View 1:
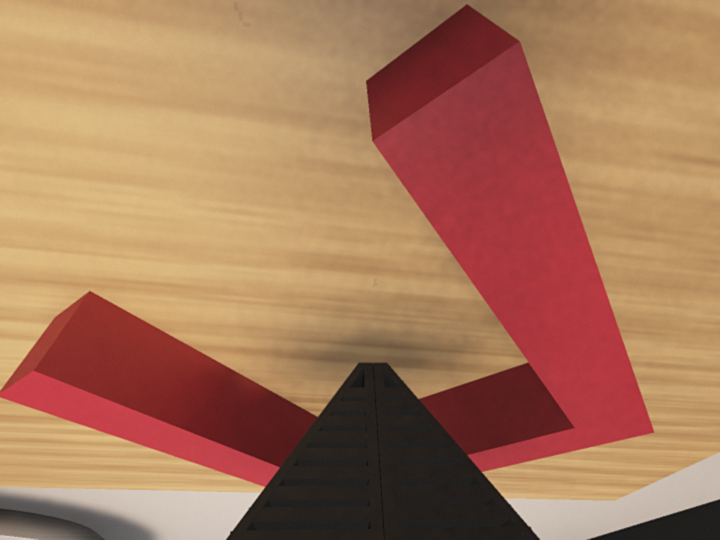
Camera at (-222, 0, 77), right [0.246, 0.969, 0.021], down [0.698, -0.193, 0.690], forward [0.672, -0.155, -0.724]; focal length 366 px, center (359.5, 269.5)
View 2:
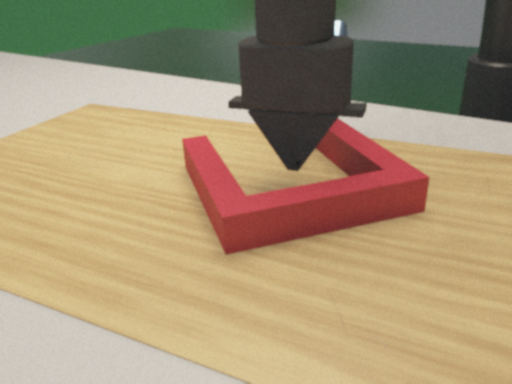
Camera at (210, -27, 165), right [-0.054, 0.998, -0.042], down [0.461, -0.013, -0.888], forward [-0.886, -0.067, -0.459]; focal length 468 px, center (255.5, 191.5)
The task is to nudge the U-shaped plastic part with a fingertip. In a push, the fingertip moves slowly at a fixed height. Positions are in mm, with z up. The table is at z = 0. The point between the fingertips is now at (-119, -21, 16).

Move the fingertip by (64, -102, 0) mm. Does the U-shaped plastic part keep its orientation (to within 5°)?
No

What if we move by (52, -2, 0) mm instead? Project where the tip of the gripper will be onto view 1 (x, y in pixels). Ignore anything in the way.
(395, 439)

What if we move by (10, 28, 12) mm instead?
(470, 413)

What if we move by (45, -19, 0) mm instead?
(350, 438)
